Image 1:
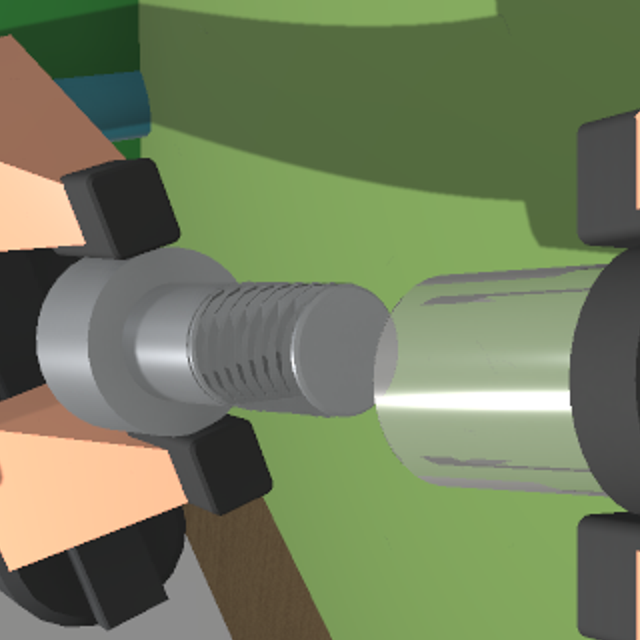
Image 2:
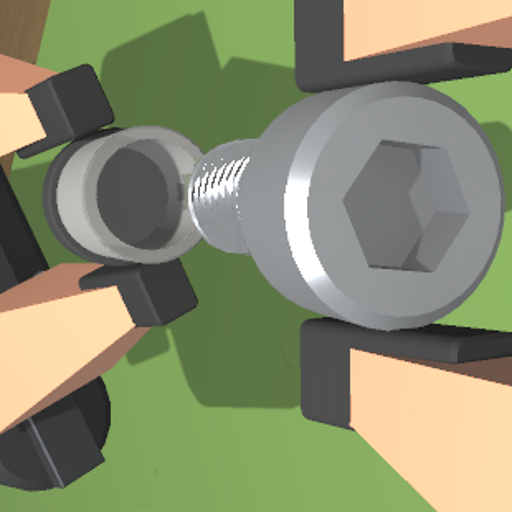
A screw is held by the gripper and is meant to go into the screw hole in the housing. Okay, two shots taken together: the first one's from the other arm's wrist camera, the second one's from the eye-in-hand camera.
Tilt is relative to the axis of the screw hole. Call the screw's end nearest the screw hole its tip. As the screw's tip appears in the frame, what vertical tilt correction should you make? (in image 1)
Tip tilted up

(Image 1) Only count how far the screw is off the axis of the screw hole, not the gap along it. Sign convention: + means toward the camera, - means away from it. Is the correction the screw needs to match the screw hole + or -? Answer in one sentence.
The correction is +.

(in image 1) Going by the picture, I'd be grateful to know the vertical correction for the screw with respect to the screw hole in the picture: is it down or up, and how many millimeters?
Down, 3 mm
